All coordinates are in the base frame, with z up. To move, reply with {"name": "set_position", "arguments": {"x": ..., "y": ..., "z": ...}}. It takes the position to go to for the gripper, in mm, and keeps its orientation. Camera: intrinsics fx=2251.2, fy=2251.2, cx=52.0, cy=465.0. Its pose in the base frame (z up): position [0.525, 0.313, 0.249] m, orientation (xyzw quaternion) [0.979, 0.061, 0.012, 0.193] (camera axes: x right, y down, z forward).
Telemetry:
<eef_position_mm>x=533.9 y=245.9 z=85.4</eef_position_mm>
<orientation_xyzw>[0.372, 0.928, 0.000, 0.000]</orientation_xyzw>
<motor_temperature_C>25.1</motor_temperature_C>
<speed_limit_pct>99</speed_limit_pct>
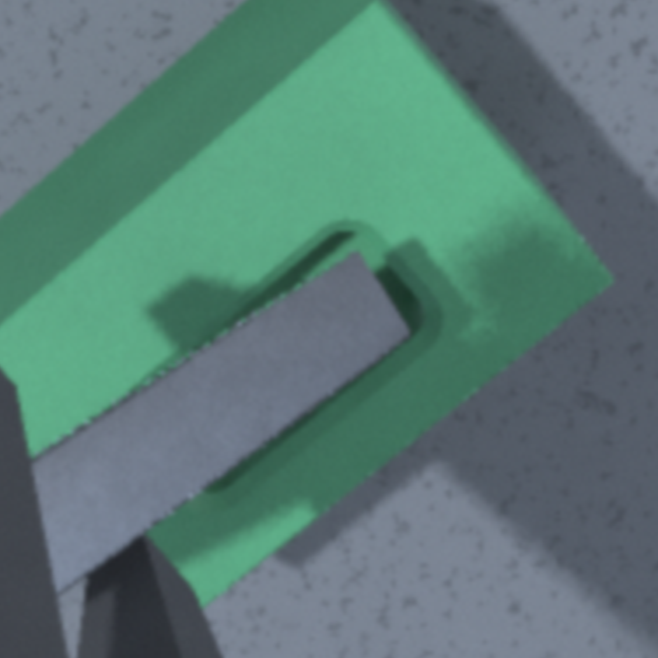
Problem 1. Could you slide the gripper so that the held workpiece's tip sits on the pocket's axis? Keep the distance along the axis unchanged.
{"name": "set_position", "arguments": {"x": 534.9, "y": 239.7, "z": 85.4}}
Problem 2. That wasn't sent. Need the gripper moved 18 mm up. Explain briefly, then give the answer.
Now at x=533.9 y=245.9 z=85.4
Move by x=0.0 y=0.0 z=18.0
x: 533.9 + 0.0 = 533.9
y: 245.9 + 0.0 = 245.9
z: 85.4 + 18.0 = 103.4
Answer: {"name": "set_position", "arguments": {"x": 533.9, "y": 245.9, "z": 103.4}}
